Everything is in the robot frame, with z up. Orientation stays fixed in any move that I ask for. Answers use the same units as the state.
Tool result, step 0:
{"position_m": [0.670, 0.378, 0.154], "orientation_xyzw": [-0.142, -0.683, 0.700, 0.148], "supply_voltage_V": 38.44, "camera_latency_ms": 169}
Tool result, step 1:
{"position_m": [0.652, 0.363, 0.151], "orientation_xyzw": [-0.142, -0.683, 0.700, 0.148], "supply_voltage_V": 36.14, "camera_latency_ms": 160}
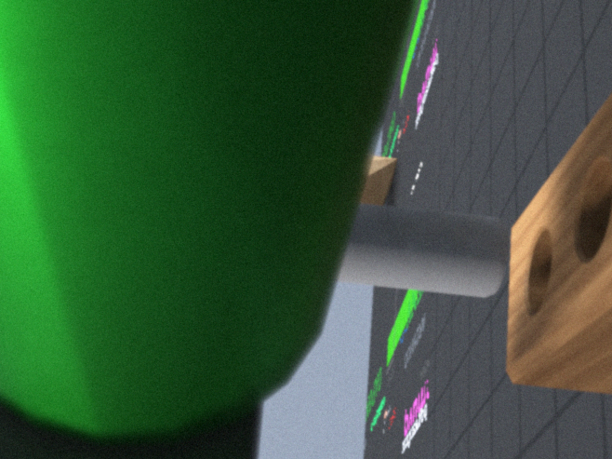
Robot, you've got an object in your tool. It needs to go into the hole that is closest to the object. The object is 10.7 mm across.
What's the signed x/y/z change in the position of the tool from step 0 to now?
[-0.018, -0.015, -0.003]

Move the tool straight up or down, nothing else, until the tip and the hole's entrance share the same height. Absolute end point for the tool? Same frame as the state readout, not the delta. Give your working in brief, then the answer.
Now at [0.652, 0.363, 0.151]
Move by [0.000, 0.000, -0.006]
x: 0.652 + 0.000 = 0.652
y: 0.363 + 0.000 = 0.363
z: 0.151 - 0.006 = 0.145
Final answer: [0.652, 0.363, 0.145]

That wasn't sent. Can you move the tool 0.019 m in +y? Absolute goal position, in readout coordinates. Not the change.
[0.652, 0.382, 0.151]
